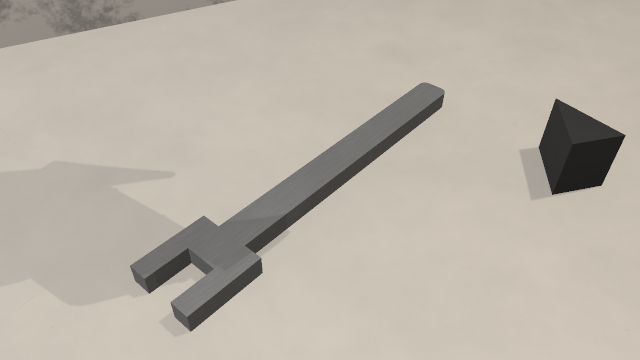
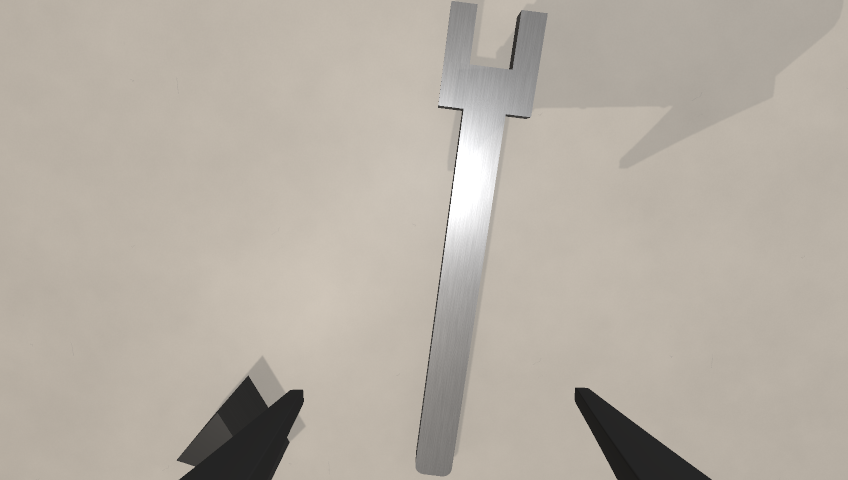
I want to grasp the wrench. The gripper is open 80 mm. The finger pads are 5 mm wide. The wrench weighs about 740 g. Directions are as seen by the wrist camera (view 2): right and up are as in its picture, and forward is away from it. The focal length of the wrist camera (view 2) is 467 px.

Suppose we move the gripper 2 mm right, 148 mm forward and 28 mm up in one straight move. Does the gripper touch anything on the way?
Yes.
